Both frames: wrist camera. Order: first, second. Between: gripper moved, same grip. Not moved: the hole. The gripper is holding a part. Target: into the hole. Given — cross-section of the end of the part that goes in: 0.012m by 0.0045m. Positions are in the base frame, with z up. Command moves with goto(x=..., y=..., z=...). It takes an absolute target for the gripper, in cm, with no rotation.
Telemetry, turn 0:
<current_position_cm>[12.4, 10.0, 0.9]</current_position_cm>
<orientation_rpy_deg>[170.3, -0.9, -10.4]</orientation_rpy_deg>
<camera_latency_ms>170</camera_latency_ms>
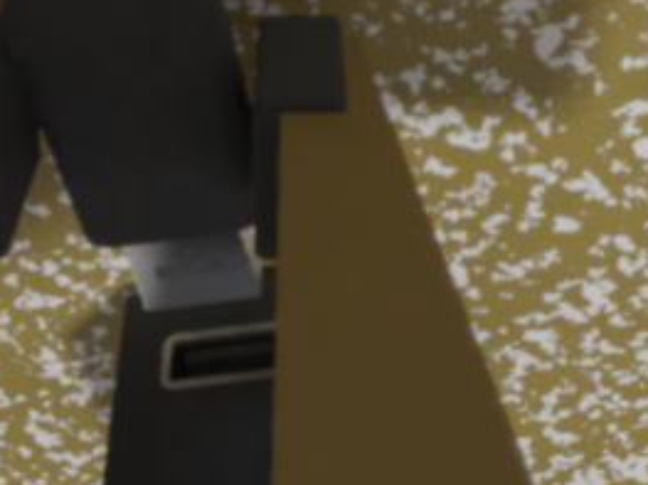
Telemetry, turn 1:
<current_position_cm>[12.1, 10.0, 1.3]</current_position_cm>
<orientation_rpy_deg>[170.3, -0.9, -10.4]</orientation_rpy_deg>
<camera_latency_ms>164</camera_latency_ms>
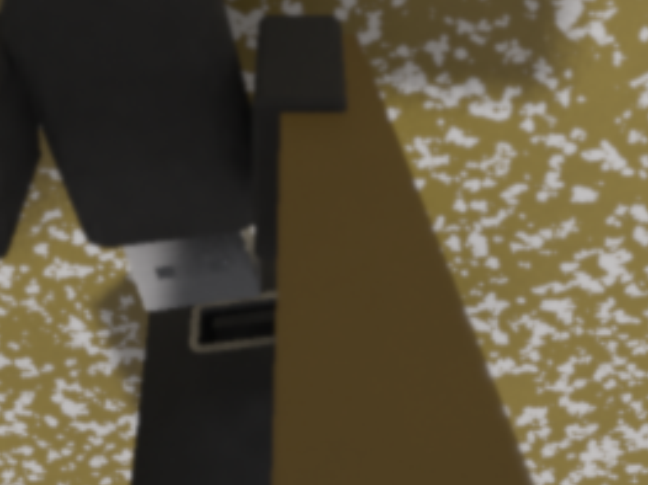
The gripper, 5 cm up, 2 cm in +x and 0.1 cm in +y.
goto(x=14.1, y=10.1, z=6.3)

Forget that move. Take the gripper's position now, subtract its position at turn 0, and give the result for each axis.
[-0.3, 0.0, 0.4]
